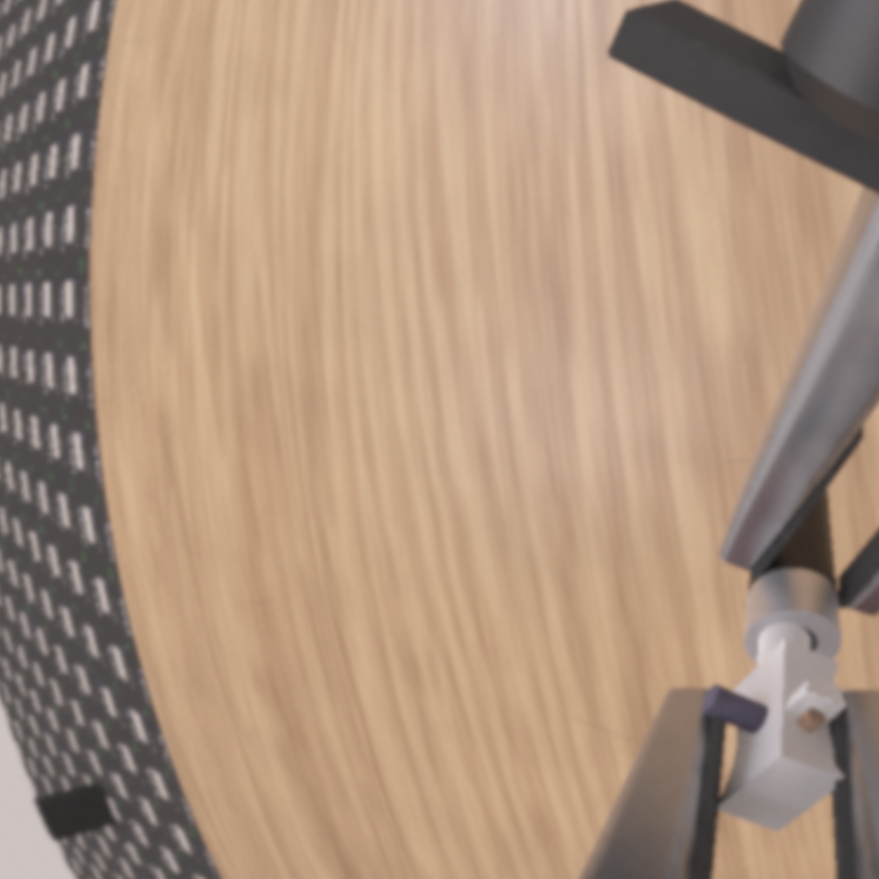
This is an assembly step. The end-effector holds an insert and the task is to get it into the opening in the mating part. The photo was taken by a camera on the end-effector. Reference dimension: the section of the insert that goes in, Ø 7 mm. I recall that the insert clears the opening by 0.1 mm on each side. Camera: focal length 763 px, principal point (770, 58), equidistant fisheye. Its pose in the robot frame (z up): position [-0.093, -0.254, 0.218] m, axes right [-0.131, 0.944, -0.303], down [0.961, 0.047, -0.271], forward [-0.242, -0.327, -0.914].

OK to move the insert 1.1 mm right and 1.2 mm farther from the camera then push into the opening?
Not yet. Swing the insert's tail end 2.2 deg farther from the camera, pivoting on its tip. Then make that move, and push it straight in.

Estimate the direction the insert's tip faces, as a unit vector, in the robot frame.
[-0.20, -0.29, -0.93]

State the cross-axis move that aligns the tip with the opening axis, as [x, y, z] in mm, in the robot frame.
[1.0, 1.1, -0.6]

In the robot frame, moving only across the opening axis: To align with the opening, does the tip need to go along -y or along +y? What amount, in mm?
+y, 1.1 mm
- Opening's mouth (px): (792, 643)
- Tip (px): (784, 639)
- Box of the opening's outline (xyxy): [767, 626, 818, 659]
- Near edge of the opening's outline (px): (792, 626)
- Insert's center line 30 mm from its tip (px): (779, 795)
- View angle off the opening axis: 43.4 deg
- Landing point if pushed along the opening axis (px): (784, 637)
